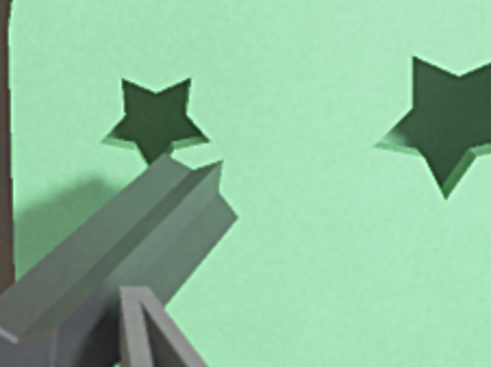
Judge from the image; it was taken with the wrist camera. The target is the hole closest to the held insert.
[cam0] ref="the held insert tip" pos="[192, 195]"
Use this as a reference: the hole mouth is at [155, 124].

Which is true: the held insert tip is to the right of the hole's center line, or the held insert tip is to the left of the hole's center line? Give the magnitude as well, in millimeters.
1.8 mm right
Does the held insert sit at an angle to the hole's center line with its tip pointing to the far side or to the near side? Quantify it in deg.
7° to the far side
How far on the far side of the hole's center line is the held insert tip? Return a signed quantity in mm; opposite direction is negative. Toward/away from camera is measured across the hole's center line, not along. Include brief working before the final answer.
Tip at [192, 195], hole at [155, 124]
Gap along the axis ≈ 14.5 mm
Pushed straight in, it lands at [181, 160]
Its miss has a component of 42.1 px to the far side
Scale that way ≈ 7.91 px/mm
Offset = 42.1 / 7.91 = 5.3 mm
Final answer: +5.3
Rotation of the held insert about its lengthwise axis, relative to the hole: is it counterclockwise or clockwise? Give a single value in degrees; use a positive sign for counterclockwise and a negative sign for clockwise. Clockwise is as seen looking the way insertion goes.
-1
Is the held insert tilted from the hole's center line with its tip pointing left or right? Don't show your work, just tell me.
right
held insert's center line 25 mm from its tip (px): [123, 266]
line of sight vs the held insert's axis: 22°
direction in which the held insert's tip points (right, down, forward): [0.36, -0.36, 0.86]
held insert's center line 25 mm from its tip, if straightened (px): [217, 273]
